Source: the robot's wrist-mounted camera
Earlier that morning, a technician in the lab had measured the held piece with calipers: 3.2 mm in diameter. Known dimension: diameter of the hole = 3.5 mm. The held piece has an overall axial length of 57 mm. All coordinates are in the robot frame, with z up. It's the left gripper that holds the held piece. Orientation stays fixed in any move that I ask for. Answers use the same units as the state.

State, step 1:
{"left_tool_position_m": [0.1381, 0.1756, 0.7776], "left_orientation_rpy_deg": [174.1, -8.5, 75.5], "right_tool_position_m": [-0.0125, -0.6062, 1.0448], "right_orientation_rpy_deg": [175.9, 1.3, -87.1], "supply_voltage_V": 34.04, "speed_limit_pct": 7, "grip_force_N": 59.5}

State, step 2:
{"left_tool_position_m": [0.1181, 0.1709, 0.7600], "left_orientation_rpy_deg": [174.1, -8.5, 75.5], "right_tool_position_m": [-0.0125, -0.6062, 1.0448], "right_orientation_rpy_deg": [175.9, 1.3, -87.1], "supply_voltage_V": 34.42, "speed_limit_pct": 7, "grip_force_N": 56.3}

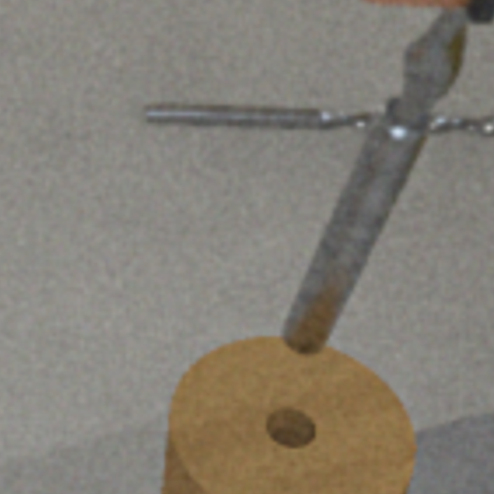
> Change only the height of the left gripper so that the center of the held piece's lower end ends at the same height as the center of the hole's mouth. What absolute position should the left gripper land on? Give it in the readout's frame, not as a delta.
[0.1181, 0.1709, 0.7540]
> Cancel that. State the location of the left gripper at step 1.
[0.1381, 0.1756, 0.7776]
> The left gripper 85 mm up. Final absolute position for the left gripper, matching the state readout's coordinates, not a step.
[0.1181, 0.1709, 0.8450]
